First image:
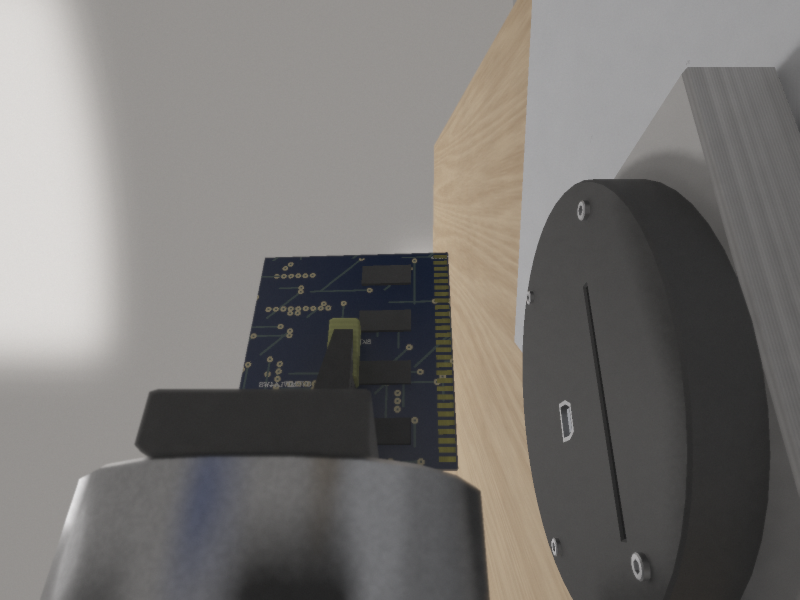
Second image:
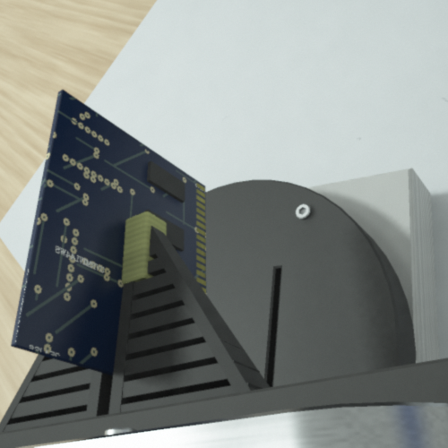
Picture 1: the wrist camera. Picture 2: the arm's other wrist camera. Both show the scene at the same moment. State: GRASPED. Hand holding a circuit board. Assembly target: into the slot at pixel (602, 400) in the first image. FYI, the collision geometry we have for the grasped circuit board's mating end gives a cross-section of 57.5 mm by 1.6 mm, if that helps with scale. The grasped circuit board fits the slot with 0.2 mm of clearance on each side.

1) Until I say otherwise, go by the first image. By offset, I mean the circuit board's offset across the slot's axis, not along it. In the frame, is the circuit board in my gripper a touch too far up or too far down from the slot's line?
up
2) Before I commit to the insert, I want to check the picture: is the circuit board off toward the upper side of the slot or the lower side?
It's off toward the upper side in the picture.
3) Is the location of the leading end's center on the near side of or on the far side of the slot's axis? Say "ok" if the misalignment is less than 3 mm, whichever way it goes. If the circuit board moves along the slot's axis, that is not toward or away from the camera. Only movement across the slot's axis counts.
far side
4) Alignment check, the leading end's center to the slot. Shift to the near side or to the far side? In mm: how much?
near side, 3.8 mm
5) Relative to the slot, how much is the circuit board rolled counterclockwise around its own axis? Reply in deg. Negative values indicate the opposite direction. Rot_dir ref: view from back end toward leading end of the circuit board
10
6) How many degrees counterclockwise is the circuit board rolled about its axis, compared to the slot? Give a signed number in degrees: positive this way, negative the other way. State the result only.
10
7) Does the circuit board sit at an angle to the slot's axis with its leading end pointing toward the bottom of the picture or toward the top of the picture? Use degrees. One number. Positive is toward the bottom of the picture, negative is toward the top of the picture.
-1
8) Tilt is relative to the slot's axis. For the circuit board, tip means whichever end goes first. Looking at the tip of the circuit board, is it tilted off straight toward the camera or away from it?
Toward
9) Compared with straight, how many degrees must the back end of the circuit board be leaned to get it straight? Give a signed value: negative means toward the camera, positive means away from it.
-4°
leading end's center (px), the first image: [452, 348]
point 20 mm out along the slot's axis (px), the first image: [515, 400]
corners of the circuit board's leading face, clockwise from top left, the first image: [448, 254], [458, 464], [457, 466], [448, 258]
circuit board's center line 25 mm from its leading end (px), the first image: [349, 350]
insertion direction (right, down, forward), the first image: [1.00, 0.00, 0.00]
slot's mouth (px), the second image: [270, 364]
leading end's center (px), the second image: [204, 282]
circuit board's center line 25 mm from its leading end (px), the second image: [133, 246]
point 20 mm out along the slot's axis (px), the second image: [231, 347]
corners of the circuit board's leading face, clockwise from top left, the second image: [201, 190], [206, 188], [207, 396], [202, 397]
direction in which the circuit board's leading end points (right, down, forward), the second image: [0.65, 0.42, 0.63]
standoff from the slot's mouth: 34.0 mm
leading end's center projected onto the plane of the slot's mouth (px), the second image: [271, 319]
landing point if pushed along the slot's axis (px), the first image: [593, 348]
